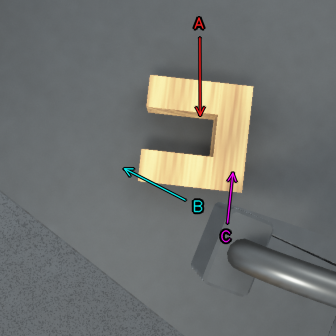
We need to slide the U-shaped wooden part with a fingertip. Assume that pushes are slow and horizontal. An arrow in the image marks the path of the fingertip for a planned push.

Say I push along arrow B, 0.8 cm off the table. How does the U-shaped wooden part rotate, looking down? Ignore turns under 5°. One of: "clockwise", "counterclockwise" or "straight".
clockwise
